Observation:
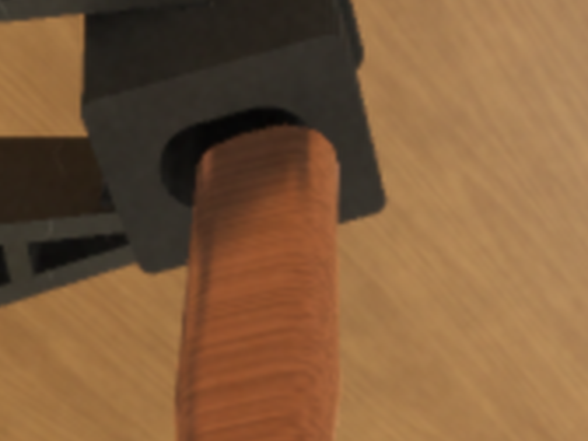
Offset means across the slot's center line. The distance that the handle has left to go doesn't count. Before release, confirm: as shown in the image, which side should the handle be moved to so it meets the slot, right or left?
Left
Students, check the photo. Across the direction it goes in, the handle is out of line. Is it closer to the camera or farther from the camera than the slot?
Closer
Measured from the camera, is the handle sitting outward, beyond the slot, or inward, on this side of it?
Inward
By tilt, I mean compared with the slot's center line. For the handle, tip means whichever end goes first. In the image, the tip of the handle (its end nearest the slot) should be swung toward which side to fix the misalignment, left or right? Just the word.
left
